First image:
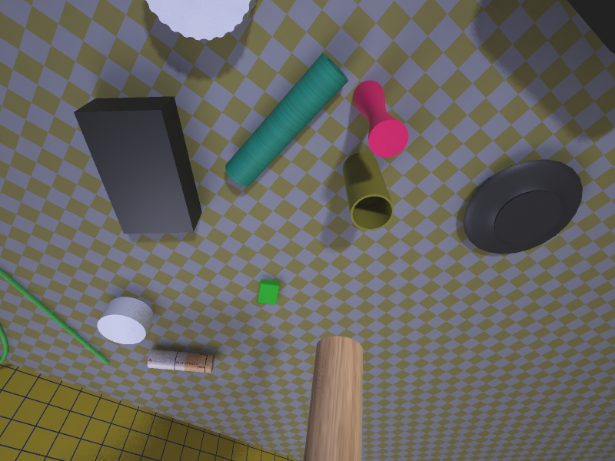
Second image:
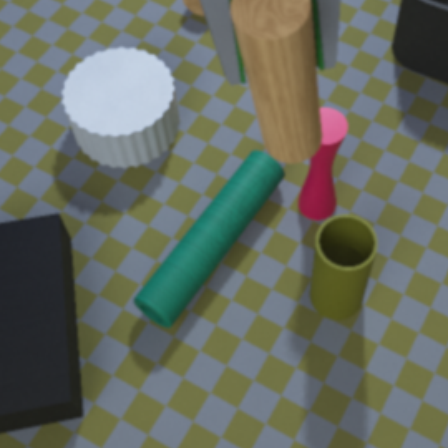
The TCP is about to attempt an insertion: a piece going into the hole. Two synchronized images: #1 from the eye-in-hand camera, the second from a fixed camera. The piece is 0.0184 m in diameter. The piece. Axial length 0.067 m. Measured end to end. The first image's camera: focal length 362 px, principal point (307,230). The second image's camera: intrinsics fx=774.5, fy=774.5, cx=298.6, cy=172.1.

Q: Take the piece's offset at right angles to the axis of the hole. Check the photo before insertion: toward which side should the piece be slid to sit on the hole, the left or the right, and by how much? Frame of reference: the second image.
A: The right, 23.5 mm
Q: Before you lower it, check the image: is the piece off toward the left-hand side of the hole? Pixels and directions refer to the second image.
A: Yes
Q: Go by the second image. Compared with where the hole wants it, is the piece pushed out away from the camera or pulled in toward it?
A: Pulled in
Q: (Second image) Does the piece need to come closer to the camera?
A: No.
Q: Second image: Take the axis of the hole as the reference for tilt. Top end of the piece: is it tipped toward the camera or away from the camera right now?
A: toward
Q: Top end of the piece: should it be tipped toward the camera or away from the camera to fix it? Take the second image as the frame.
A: away
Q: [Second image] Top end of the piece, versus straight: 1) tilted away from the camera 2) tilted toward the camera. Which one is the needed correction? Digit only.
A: 1
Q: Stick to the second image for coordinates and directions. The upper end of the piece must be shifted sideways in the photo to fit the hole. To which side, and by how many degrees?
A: Right, 4.8°
